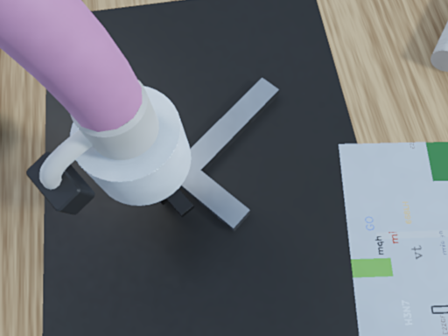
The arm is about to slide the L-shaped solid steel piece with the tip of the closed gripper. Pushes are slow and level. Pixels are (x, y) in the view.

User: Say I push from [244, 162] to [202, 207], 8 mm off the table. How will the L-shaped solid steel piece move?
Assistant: It slides, and turns clockwise by about 10° (seen from above).
